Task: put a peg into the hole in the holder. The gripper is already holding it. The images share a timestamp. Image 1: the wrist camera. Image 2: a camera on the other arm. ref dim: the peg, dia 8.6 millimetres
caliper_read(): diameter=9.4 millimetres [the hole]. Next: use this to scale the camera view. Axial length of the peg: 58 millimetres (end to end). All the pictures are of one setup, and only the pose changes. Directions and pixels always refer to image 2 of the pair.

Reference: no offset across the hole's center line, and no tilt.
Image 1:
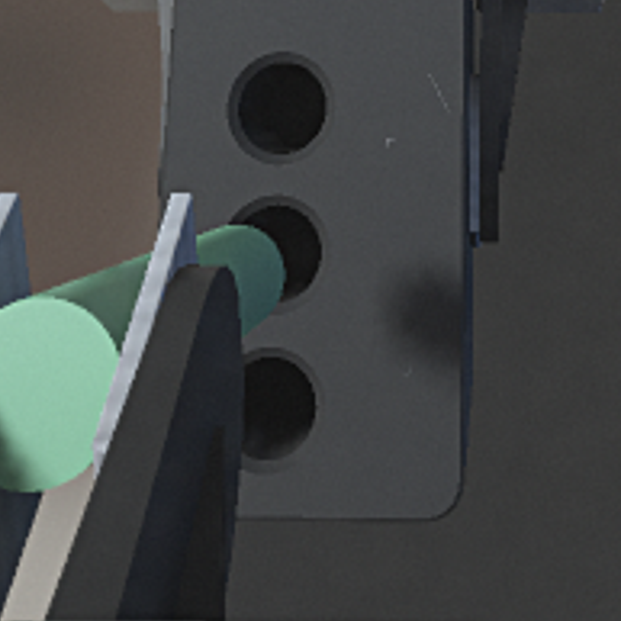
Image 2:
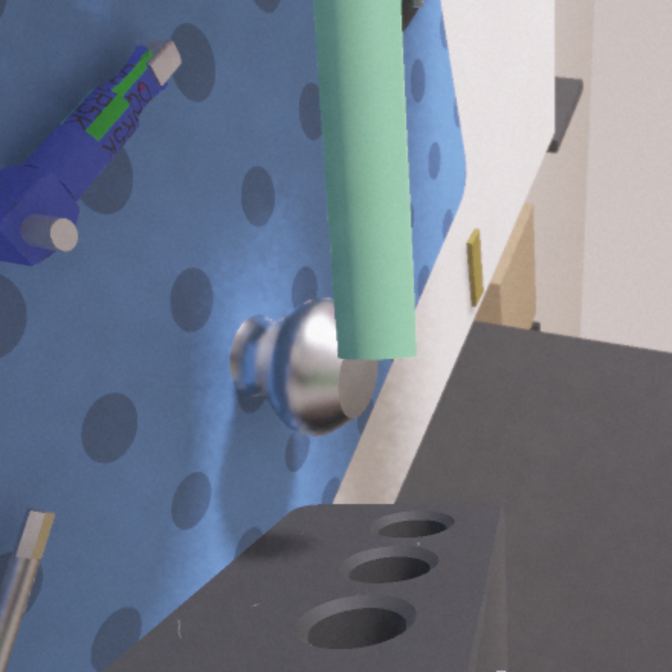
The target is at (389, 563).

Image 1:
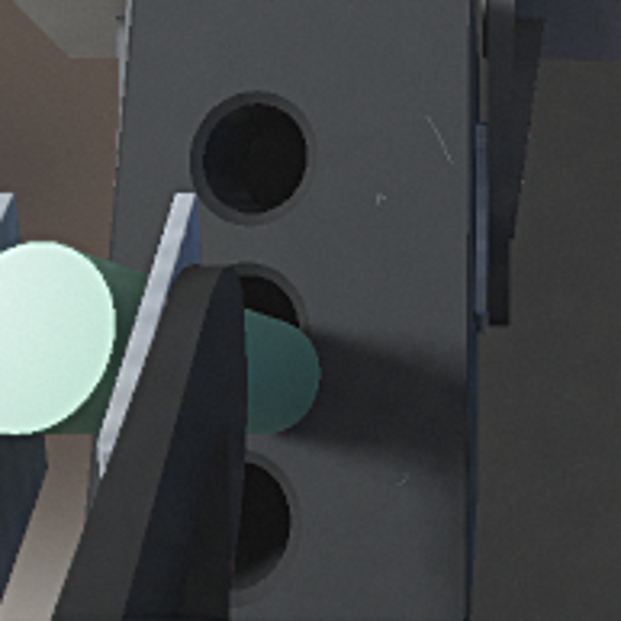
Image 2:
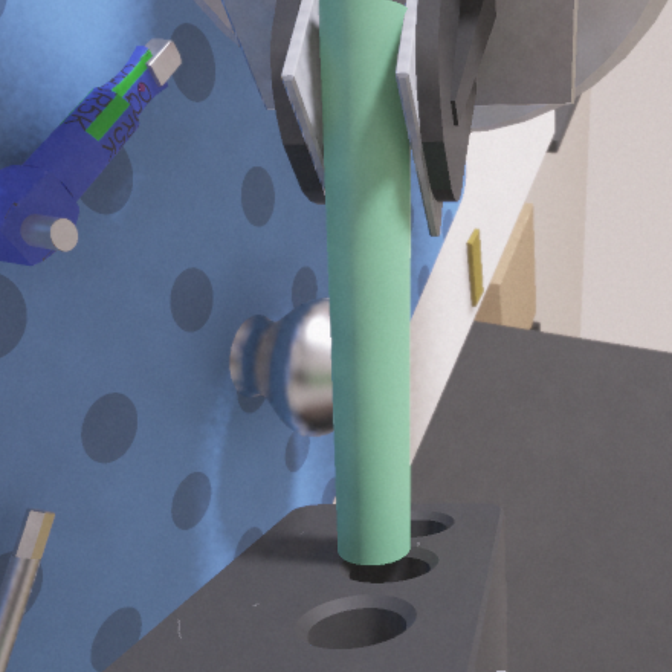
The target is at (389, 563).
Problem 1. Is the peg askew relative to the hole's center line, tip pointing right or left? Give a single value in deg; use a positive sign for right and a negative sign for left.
-2

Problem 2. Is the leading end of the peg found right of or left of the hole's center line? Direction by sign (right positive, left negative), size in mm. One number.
-1.7

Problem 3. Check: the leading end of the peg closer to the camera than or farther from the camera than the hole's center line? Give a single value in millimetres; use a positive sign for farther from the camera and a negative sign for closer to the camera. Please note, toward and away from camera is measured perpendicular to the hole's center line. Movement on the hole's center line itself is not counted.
3.7

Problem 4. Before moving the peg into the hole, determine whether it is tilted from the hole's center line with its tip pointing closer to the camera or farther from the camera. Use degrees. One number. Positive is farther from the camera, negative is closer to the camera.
7
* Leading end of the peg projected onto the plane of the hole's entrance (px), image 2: (374, 553)

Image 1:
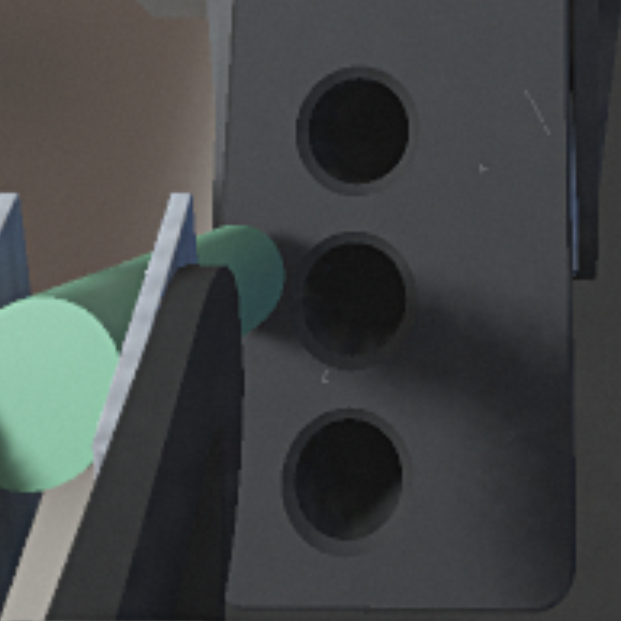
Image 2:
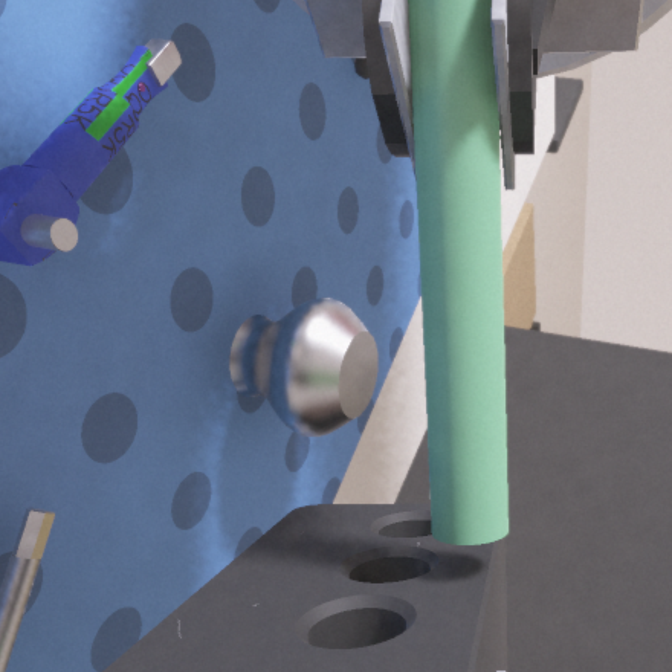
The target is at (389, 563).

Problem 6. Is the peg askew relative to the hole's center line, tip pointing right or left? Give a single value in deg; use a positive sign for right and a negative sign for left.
0

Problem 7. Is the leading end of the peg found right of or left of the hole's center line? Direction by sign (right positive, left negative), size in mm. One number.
9.3

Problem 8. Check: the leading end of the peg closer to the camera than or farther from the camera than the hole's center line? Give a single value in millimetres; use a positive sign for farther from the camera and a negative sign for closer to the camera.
-3.9

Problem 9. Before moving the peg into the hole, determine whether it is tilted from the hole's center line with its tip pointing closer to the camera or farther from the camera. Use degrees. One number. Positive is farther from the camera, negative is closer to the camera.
0
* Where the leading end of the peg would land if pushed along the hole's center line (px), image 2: (471, 570)

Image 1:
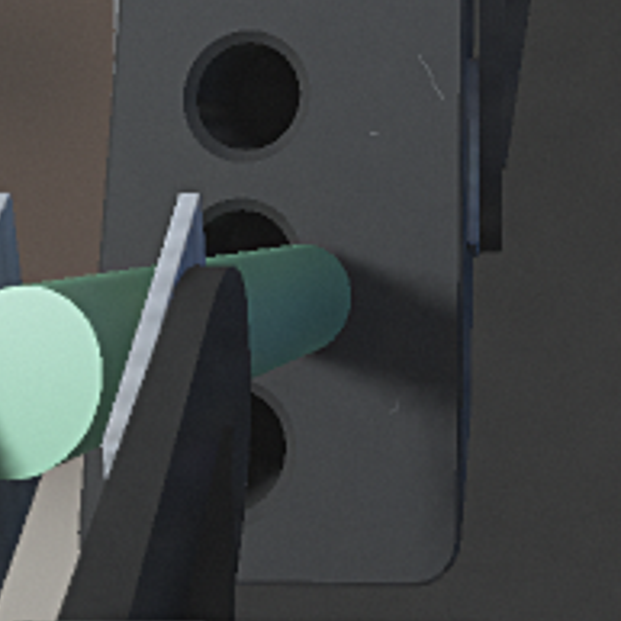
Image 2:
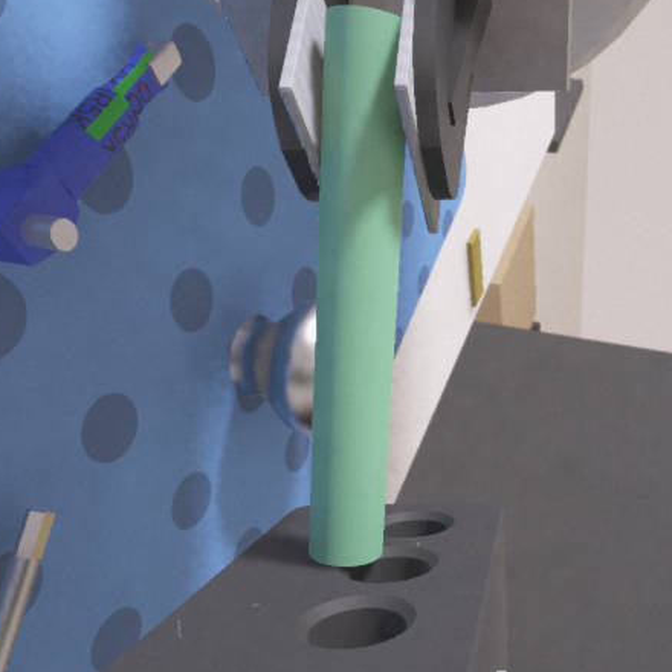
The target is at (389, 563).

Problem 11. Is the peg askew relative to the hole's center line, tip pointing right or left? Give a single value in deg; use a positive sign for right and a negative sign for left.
-6

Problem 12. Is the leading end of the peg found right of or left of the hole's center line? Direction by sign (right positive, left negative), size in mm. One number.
-4.9

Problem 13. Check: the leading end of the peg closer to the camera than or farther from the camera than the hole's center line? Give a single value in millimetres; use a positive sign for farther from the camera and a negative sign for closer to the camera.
3.7

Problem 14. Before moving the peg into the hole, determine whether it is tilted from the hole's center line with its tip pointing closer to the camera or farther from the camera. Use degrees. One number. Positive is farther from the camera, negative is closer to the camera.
4
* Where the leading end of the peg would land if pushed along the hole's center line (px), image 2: (346, 556)

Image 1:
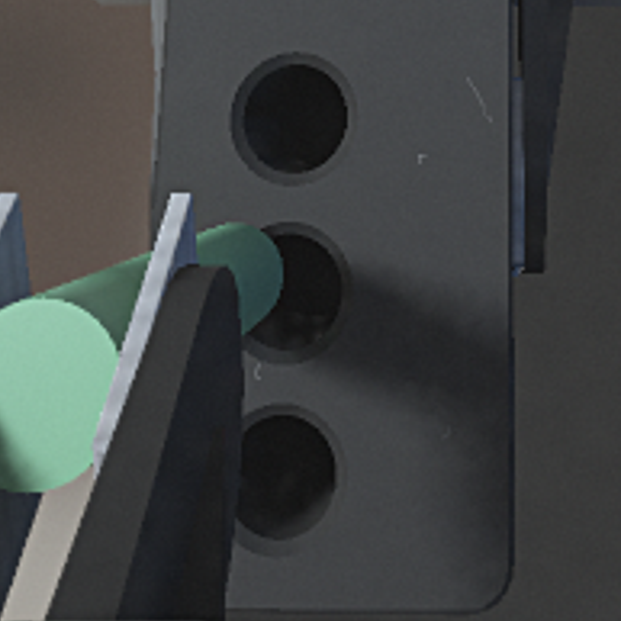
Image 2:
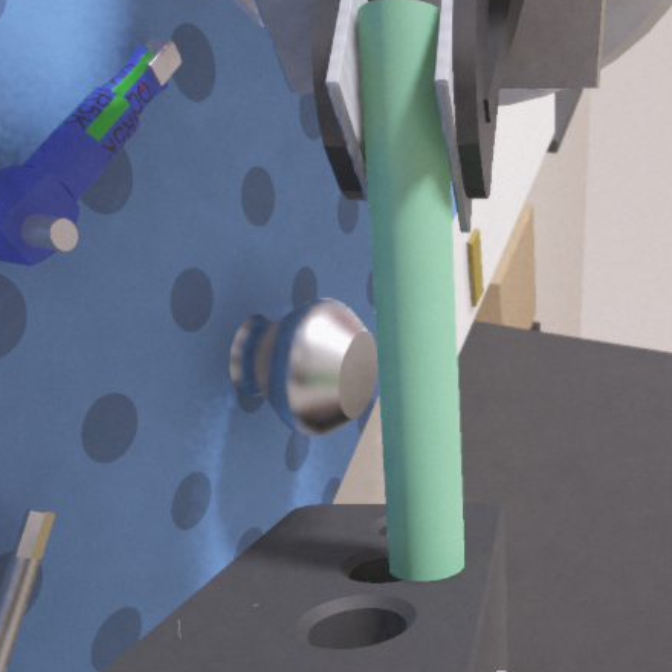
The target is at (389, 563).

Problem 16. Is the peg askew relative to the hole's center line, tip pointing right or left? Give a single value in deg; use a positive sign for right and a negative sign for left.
0

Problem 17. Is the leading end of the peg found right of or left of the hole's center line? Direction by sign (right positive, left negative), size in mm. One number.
4.3

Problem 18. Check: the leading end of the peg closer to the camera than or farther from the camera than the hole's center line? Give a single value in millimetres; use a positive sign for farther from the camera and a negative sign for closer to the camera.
-2.3

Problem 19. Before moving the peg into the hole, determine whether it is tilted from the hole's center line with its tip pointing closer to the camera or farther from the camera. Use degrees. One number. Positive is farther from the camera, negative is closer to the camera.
0
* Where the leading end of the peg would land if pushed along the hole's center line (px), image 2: (427, 567)

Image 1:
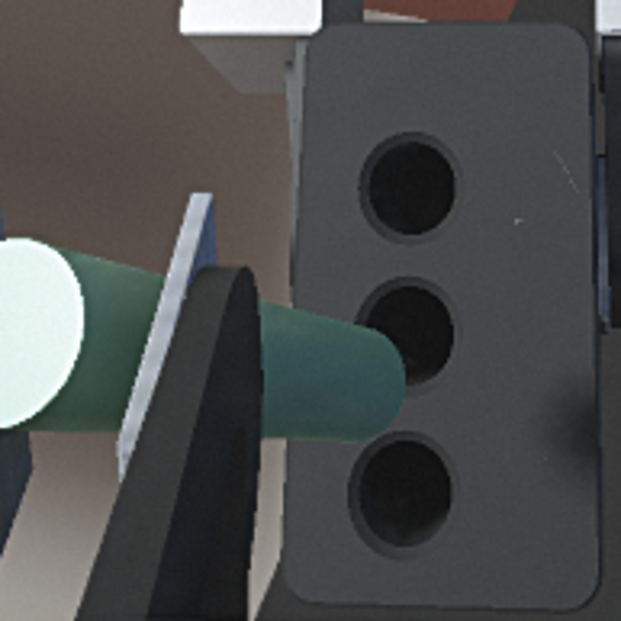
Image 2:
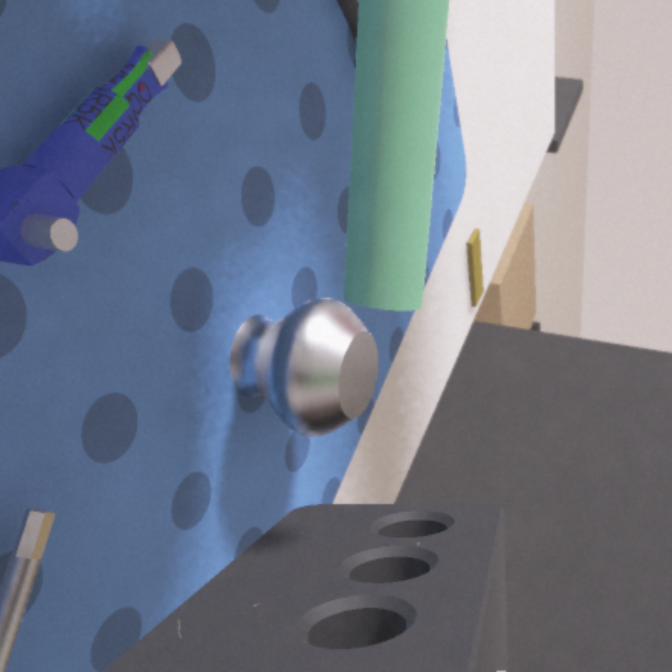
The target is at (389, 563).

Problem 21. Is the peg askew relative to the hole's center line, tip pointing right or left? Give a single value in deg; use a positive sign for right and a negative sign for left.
-7

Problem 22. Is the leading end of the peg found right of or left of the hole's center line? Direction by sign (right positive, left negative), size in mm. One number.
0.9

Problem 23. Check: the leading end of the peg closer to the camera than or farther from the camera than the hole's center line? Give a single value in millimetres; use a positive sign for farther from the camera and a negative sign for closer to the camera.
1.5

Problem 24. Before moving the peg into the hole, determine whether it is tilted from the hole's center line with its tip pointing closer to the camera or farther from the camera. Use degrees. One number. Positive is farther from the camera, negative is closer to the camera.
9
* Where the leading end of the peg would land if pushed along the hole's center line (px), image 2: (397, 558)
